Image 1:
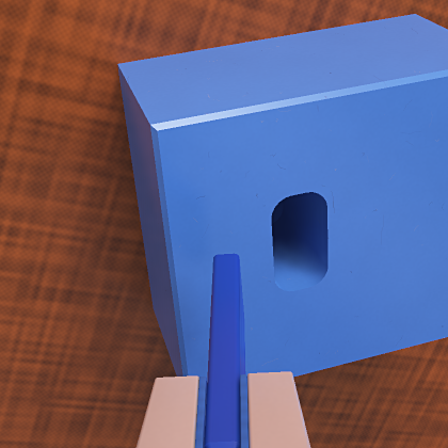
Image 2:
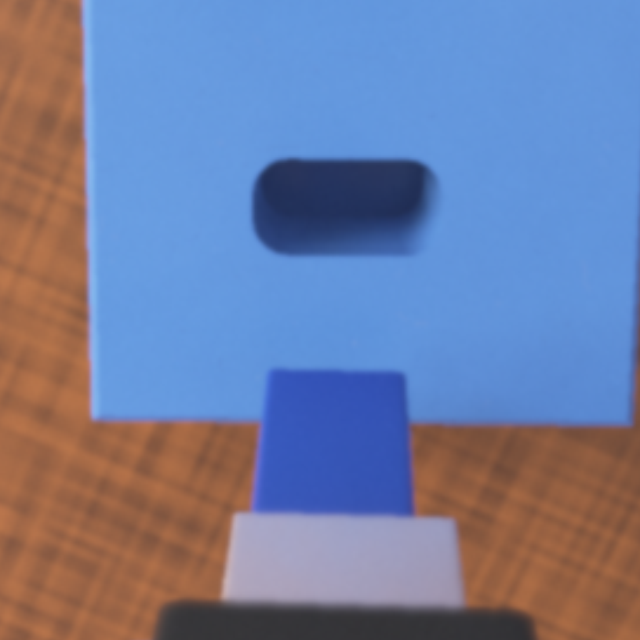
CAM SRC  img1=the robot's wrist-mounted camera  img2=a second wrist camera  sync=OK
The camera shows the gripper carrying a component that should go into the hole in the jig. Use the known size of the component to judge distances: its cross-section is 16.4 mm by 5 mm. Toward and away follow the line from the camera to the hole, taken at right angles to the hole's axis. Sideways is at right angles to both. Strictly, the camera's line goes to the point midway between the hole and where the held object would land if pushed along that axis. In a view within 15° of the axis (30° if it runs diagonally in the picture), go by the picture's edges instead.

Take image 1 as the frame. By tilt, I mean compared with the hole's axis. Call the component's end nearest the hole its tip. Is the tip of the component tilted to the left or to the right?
The tip is tilted to the right.
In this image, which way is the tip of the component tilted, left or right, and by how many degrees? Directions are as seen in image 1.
Right, 15 degrees
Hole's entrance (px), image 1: [300, 243]
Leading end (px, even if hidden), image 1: [229, 287]
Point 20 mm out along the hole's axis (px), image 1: [339, 296]
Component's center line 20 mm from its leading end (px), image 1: [228, 354]
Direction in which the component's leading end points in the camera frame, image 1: [0.04, -0.45, 0.89]
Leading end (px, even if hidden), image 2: [336, 382]
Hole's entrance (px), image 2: [347, 207]
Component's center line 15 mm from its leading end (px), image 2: [334, 463]
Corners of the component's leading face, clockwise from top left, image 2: [275, 370], [397, 373], [396, 394], [275, 391]
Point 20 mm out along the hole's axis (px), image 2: [352, 239]
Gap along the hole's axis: 11.2 mm
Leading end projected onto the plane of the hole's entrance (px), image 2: [334, 355]
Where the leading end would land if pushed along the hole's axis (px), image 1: [213, 257]
